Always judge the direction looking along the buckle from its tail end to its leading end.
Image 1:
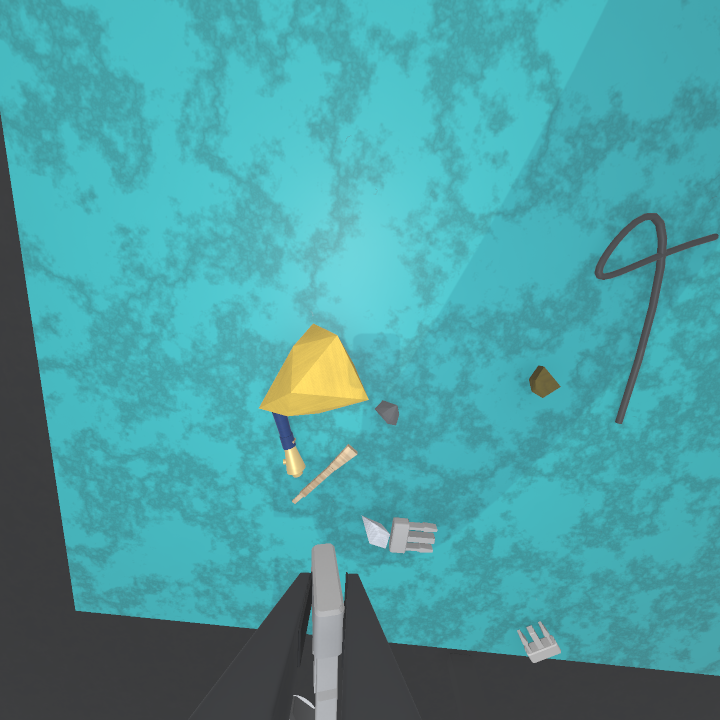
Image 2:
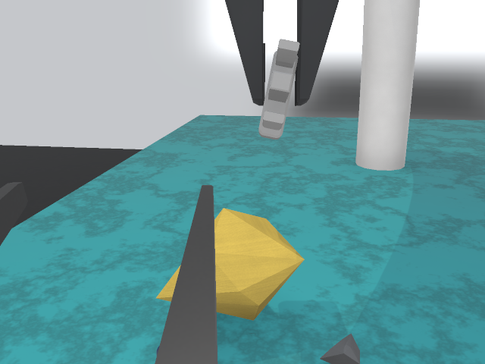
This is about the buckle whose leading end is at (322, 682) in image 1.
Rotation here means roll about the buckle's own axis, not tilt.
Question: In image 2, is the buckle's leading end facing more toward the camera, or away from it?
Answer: Toward

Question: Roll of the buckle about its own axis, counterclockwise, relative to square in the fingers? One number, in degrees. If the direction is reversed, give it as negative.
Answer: 11.1
